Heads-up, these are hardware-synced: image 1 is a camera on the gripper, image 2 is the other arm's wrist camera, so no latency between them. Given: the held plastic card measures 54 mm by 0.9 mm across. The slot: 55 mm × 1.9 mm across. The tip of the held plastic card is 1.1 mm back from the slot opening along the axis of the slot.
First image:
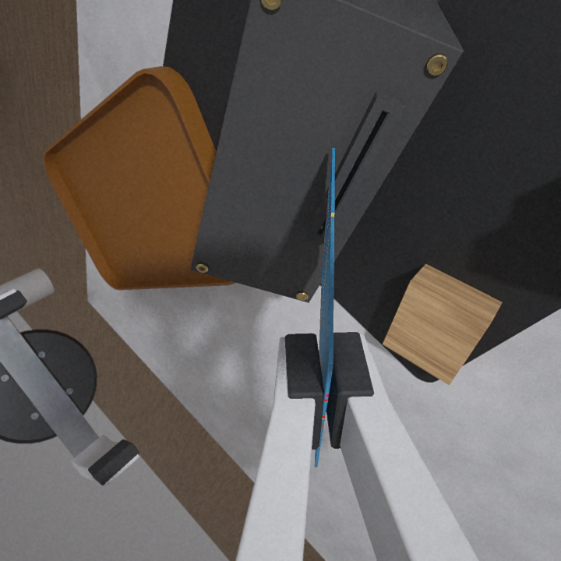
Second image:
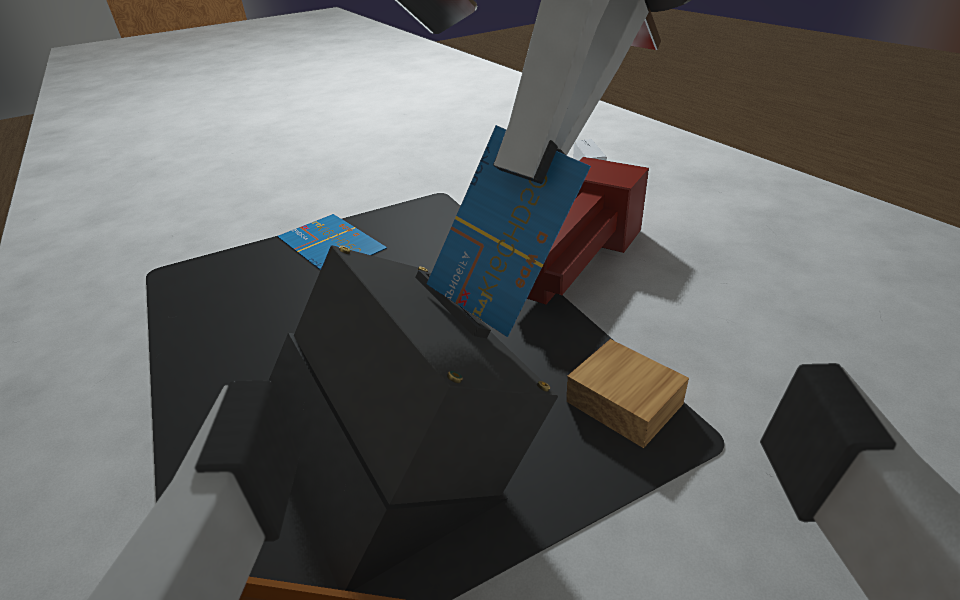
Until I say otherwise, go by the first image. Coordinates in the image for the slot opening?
(348, 182)

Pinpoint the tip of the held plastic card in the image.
(327, 212)

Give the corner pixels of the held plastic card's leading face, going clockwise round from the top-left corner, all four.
(332, 151), (334, 151), (324, 260), (322, 260)

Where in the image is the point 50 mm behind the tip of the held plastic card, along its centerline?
(325, 311)

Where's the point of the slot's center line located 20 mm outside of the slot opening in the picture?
(349, 217)

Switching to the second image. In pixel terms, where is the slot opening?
(452, 298)

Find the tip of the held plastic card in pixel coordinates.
(465, 309)

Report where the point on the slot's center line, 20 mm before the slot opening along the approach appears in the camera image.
(469, 263)

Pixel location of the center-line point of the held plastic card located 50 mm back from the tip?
(507, 216)

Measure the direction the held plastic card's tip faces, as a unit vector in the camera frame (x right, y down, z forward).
[-0.41, 0.88, 0.24]

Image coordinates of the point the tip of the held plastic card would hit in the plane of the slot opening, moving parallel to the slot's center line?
(464, 311)

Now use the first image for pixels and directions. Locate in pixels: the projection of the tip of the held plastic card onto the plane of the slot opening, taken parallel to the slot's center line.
(327, 210)

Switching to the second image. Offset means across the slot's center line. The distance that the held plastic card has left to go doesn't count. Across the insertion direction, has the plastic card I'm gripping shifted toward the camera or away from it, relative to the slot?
It has shifted toward the camera.

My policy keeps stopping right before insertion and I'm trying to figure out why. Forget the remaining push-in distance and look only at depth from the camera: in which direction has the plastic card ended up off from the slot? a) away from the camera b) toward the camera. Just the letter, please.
b

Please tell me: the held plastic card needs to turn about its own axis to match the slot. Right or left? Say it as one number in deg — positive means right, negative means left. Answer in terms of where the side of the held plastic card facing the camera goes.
-19

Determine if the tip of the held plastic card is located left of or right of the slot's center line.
Right

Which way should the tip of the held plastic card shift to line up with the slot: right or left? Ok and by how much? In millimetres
Left, 8 mm

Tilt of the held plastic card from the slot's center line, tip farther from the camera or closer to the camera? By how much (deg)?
Closer, 1°

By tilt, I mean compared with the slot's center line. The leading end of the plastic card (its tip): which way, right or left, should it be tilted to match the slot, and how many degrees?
Left, 2°
